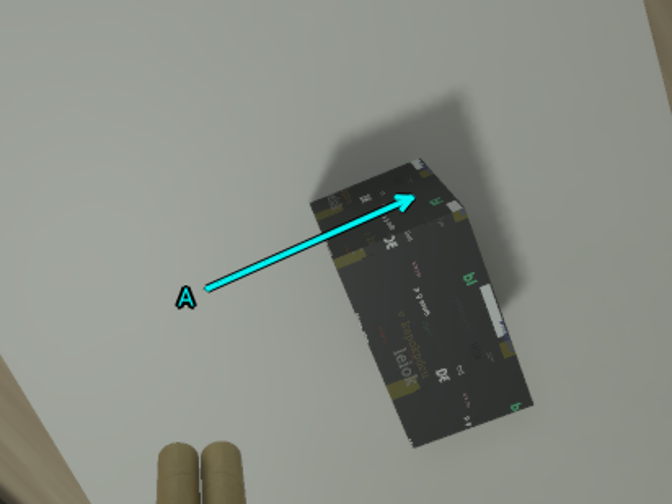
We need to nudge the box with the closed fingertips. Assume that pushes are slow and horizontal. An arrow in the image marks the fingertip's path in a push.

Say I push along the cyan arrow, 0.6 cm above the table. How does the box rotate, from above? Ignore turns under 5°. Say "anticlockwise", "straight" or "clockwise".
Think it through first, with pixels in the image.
The push goes from (207, 288) to (411, 197).
In the image, it goes mostly right.
The center of mass is at (416, 299). Projected to the push's height, it's at (402, 276).
The push's line passes above the center of mass.
Pushing right, above the center of mass, turns it clockwise.
Answer: clockwise
